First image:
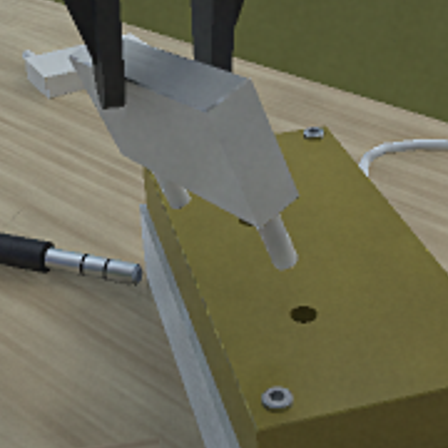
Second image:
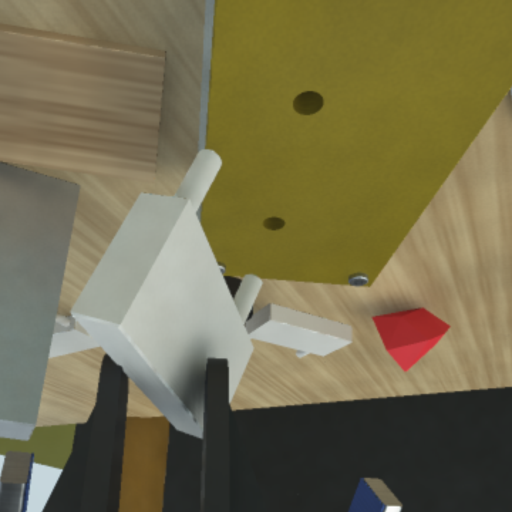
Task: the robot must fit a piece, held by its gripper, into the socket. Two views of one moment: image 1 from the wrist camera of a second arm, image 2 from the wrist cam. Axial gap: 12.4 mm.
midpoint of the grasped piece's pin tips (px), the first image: [230, 231]
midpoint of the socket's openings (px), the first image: [275, 263]
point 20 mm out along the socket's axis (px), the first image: [274, 183]
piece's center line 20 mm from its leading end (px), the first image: [192, 154]
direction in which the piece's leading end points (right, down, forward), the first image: [0.37, 0.70, 0.61]
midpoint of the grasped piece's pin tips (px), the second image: [235, 225]
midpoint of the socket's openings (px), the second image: [288, 172]
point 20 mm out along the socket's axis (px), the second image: [287, 252]
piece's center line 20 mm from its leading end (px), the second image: [197, 302]
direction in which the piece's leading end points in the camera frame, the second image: [0.40, -0.84, 0.36]
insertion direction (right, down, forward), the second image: [0.07, -0.92, 0.38]
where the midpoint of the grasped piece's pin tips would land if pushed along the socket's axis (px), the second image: [237, 178]
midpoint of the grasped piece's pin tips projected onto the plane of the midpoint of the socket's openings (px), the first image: [232, 280]
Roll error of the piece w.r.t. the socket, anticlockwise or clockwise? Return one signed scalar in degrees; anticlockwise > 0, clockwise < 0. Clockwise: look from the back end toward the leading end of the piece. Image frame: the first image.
21
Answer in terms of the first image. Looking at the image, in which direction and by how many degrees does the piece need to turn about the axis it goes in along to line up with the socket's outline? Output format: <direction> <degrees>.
clockwise 21
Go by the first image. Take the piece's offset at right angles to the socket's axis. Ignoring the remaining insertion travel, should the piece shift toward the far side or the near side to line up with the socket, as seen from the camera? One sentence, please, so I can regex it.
It should shift toward the far side.
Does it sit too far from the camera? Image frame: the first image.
No.
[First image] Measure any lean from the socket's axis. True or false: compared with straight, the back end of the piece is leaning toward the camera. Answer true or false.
true
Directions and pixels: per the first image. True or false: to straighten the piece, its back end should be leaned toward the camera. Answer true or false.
false
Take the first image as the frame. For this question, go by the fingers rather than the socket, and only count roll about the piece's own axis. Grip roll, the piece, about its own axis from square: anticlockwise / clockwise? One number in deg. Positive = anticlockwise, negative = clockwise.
21
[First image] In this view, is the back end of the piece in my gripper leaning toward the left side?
Yes
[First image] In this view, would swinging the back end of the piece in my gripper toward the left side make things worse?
Yes
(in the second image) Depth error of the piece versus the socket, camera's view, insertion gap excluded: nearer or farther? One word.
farther
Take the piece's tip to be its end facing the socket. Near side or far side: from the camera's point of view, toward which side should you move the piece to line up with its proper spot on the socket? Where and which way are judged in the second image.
Near side
